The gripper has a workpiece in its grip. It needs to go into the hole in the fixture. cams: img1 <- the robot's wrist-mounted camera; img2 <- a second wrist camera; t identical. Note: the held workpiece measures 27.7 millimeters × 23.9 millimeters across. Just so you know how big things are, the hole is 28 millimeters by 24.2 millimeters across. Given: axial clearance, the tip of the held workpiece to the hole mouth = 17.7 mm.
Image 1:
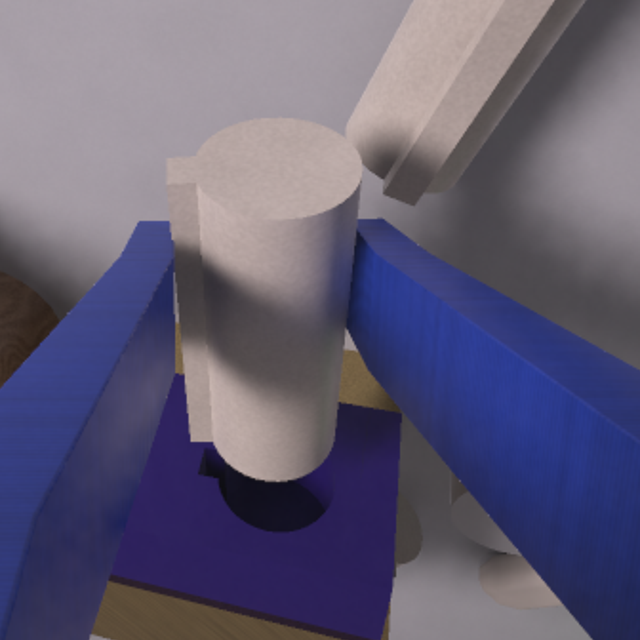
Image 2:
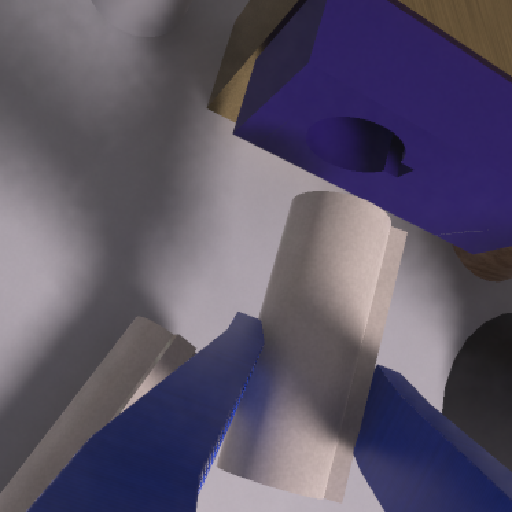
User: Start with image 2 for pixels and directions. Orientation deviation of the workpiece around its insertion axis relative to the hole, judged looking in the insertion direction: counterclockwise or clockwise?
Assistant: counterclockwise
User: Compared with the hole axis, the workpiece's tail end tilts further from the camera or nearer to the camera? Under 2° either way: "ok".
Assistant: ok
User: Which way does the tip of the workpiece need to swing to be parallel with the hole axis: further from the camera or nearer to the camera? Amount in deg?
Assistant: 0°
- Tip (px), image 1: (272, 424)
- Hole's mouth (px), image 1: (276, 476)
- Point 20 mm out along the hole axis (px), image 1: (277, 418)
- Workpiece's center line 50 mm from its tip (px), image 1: (275, 232)
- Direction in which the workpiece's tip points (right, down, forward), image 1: [0.08, 0.77, 0.63]
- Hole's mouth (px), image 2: (354, 146)
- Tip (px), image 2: (340, 215)
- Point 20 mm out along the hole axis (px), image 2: (334, 222)
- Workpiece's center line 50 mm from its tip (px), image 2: (284, 422)
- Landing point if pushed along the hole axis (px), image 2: (358, 148)
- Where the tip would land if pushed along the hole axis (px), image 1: (271, 475)
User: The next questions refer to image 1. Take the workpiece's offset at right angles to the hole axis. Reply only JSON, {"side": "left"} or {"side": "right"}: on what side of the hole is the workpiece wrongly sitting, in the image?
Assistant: {"side": "left"}
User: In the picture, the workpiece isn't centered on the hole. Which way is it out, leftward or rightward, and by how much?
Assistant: Leftward, 1.0 mm
